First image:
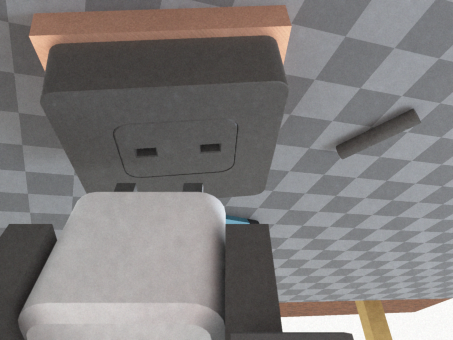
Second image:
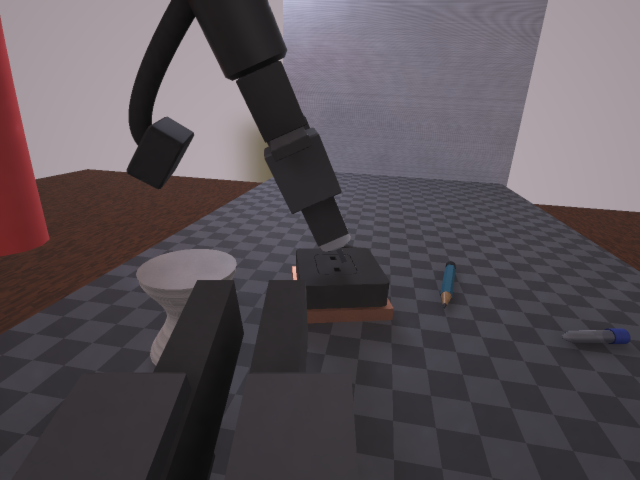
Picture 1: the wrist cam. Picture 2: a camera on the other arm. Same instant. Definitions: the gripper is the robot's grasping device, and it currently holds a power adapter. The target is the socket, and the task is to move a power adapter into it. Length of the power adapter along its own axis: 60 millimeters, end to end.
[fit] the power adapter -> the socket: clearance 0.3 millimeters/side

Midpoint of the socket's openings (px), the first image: (178, 150)
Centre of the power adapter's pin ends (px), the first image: (160, 186)
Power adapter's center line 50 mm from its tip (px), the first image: (131, 312)
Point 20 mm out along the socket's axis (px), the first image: (181, 202)
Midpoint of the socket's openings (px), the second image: (335, 263)
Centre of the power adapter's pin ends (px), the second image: (340, 253)
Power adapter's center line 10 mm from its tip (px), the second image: (336, 243)
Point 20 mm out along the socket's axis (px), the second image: (336, 241)
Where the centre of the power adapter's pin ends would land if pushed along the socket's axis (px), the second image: (339, 267)
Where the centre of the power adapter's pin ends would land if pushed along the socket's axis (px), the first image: (159, 156)

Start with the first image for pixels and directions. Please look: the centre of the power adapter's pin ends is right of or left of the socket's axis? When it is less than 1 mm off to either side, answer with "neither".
Left

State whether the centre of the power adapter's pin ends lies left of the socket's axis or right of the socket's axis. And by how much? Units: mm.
Left, 6 mm

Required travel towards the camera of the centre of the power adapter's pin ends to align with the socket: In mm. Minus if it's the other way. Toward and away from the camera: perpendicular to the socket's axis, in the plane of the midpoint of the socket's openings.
3

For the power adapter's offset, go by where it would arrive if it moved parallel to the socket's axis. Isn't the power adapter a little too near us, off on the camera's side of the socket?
No

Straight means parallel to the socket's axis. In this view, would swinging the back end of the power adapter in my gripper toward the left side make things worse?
Yes

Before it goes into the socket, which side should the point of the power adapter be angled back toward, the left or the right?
It should be angled back toward the left.

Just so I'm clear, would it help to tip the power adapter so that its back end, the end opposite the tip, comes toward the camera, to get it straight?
No

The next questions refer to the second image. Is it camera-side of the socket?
Yes.

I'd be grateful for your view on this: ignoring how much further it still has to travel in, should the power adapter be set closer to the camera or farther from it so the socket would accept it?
farther

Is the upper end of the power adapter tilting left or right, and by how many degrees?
Left, 23.1 degrees
